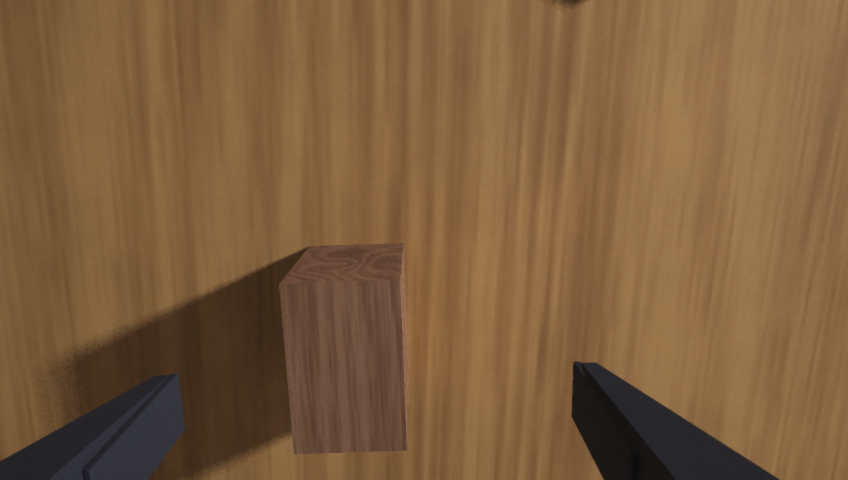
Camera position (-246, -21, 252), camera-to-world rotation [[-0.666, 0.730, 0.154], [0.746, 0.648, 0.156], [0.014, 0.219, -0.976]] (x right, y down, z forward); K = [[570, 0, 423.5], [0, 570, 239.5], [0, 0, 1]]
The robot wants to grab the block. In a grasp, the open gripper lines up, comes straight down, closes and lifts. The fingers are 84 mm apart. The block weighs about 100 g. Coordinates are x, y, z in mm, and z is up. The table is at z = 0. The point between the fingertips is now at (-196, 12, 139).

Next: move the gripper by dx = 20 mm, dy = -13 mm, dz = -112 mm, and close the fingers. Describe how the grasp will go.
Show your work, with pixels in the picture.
Open fingertips: (237, 278) and (442, 272)
Their height above the table: 26 mm
Way in: clear.
The fingers overlap it by 32 mm from their tips.
Width at the pads: 42 mm
Once gripped, the pads press on it head-on.
Weight: about 100 g
Center of mass: (353, 339), 27 mm horizontally from the middle of where it's gripped
The pads can hold that.
Answer: It's held firmly, and lifts cleanly.

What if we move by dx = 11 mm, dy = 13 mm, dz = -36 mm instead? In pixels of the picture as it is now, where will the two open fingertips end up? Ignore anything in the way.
(247, 393) and (544, 384)

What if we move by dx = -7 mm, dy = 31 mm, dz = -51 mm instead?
(342, 366) and (614, 358)
